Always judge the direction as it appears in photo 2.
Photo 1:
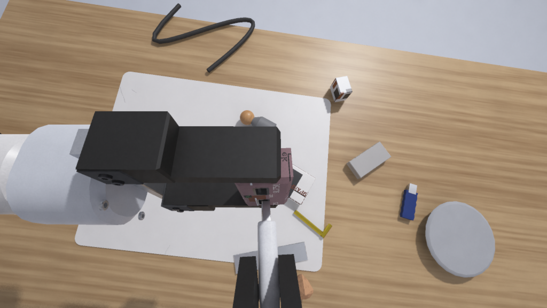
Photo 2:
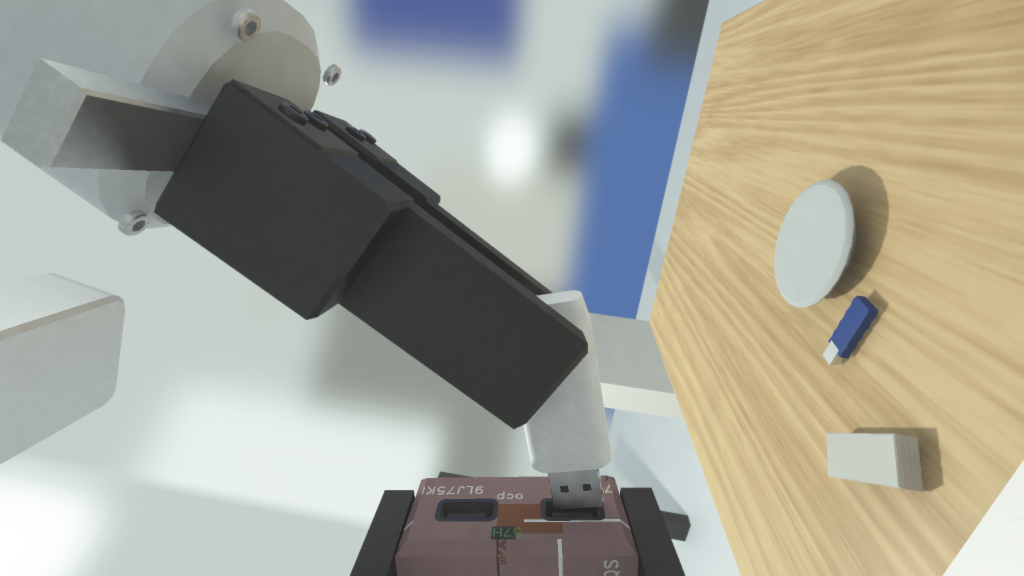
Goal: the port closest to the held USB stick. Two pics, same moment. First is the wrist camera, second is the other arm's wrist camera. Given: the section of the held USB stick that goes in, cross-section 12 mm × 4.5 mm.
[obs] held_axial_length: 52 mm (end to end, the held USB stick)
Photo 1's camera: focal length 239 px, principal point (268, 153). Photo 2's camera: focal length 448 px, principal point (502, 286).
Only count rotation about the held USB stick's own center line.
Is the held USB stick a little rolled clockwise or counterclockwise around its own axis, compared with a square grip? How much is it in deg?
5.7° clockwise
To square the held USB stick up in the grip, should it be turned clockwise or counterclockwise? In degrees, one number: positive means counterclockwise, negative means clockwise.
5.7
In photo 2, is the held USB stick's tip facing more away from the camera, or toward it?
Away
